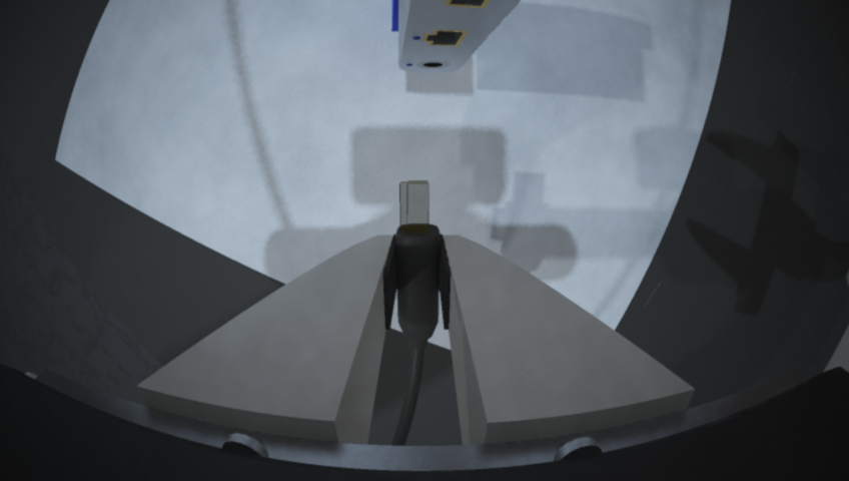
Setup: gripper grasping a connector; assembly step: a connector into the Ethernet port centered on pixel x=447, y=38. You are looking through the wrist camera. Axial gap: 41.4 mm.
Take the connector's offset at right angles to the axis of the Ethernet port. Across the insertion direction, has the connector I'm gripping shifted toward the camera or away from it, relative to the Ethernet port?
It has shifted away from the camera.
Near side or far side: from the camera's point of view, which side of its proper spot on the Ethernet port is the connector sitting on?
Far side
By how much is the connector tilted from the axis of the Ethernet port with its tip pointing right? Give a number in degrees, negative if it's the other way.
1
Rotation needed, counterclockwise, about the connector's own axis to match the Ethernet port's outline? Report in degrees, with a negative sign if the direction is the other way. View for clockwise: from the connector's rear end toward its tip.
-6
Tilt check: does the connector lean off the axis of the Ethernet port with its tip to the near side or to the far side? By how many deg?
near side, 3 deg
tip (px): [417, 182]
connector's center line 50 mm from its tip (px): [418, 327]
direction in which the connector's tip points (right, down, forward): [0.00, -0.96, -0.27]
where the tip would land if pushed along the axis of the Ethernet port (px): [416, 50]
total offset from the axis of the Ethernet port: 15 mm
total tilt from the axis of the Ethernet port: 3 deg
